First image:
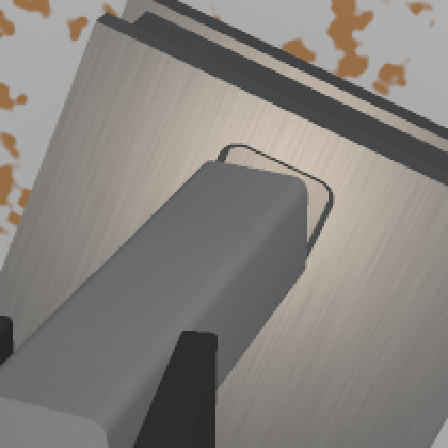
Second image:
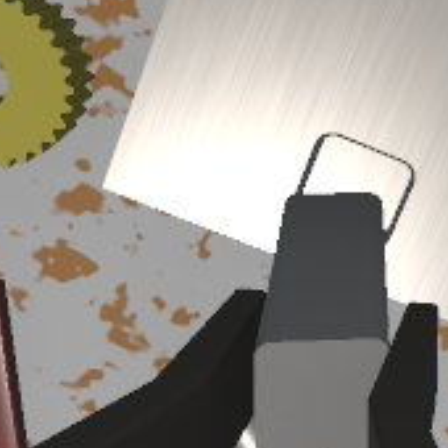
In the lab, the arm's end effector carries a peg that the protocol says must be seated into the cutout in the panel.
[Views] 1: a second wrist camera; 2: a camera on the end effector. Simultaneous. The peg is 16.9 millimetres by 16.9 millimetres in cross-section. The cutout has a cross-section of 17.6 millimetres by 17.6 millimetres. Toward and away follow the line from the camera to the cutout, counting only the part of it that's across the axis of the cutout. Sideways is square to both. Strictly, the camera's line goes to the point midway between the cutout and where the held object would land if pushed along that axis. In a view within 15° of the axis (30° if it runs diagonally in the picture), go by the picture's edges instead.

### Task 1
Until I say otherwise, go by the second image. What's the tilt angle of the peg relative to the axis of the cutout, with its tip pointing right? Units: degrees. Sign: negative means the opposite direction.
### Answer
-8
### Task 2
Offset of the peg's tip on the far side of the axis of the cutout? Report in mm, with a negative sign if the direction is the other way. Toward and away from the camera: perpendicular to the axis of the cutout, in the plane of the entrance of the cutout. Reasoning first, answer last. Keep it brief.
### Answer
The second image: tip at (334, 237), cutout at (353, 191)
The first image: tip at (254, 218), cutout at (260, 213)
Let g be the gap along the axis, d the offset away from the second image's camera, and s the offset to the right in the second image
s ≈ 0.6 mm
In the second image it looks 8.8 mm out along the axis: 0.42 g + 0.91 d = 8.8
In the first image it looks 1.1 mm out along the axis: 0.48 g - 0.88 d - 0.01 s = 1.1
Solving: g = 10.9 mm, d = 4.7 mm
Answer: 4.7
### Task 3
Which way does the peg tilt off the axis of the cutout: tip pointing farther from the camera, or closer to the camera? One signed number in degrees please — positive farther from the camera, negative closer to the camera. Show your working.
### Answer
Tip at (334, 237)
50 mm back along its center line: (325, 366)
If it were straight, that would be at (260, 388)
The difference has a component of 41.8 px closer to the camera
At about 6.34 px/mm, that's 41.8 / 6.34 = 6.6 mm
Its tail end leans asin(6.6 / 50) = 8° that way, so its tip points farther from the camera
Answer: 8
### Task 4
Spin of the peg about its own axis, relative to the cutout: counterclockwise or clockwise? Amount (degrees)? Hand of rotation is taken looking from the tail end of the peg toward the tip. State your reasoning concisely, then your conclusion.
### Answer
Across its tip, its midline runs from (284, 238) to (382, 236)
Matched to the cutout, that would run from (287, 222) to (378, 252)
So it's rolled about 21° counterclockwise
Answer: 21° counterclockwise
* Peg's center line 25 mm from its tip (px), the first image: (179, 305)
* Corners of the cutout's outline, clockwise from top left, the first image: (230, 143), (333, 191), (290, 280), (190, 234)
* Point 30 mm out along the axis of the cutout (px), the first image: (211, 306)
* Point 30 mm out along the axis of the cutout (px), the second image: (318, 261)
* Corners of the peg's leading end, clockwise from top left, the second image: (284, 193), (382, 192), (381, 280), (285, 282)
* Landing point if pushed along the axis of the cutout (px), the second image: (345, 213)
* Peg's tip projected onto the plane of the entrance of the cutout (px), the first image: (270, 188)
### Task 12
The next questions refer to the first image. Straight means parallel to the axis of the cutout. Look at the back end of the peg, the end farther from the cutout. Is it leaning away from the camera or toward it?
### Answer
Away
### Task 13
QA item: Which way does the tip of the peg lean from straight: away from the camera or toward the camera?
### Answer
The tip leans 8° toward the camera.
